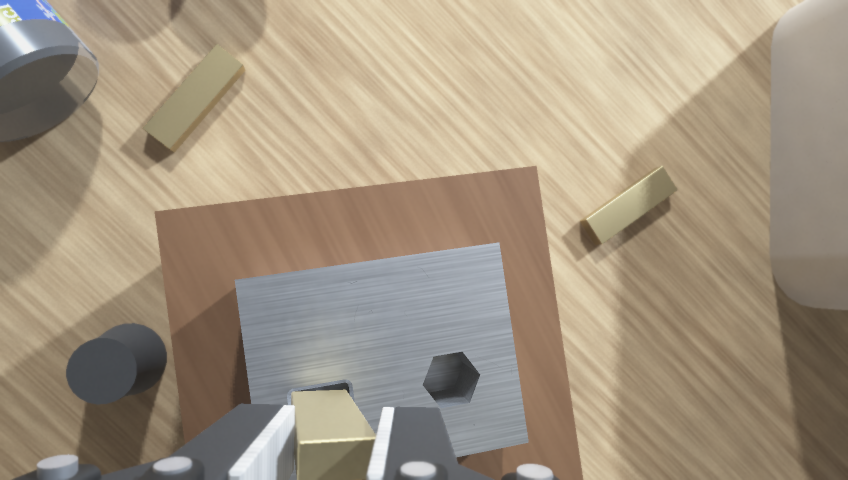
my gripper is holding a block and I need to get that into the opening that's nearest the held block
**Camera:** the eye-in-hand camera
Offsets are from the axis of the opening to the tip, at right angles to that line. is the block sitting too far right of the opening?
no
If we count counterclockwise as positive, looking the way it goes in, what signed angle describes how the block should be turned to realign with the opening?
8.9°
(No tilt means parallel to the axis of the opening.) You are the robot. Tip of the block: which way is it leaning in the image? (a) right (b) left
b
